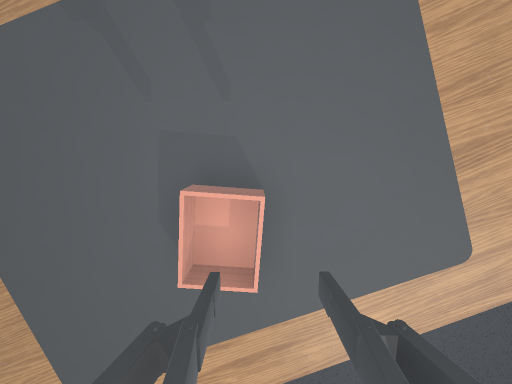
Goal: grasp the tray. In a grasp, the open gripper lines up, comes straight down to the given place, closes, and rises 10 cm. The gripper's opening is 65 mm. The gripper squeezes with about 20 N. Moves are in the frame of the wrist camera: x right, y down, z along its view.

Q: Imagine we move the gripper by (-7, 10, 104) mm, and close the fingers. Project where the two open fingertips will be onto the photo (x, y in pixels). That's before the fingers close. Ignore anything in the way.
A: (228, 255) and (286, 255)

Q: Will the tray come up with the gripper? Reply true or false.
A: true
